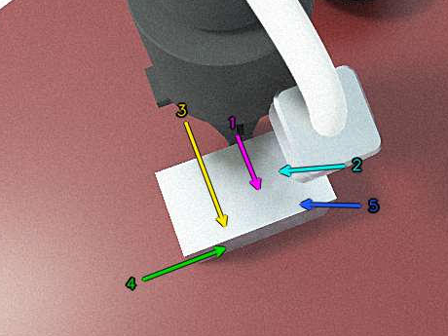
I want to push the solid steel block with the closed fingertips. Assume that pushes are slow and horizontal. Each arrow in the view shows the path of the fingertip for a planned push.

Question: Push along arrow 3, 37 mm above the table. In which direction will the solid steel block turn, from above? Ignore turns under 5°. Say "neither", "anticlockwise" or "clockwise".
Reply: anticlockwise

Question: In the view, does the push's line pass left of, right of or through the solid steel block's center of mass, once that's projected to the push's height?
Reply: Left of it

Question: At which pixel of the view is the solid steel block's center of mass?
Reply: (246, 195)

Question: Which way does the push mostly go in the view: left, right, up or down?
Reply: down

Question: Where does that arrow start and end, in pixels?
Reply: From (185, 122) to (224, 224)
